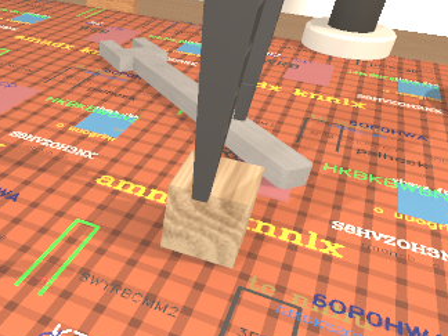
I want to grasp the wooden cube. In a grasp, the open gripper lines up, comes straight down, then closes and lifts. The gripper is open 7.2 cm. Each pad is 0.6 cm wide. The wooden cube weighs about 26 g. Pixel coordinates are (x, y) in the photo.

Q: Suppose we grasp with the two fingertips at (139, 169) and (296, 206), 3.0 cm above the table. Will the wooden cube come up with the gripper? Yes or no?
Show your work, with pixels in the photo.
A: Way in: clear.
The fingers overlap it by 0.5 cm from their tips.
Width at the pads: 3.4 cm
Once gripped, the pads press on it head-on.
Weight: about 26 g
Center of mass: (211, 207), 0.3 cm horizontally from the middle of where it's gripped
The pads can hold that.
Answer: Yes
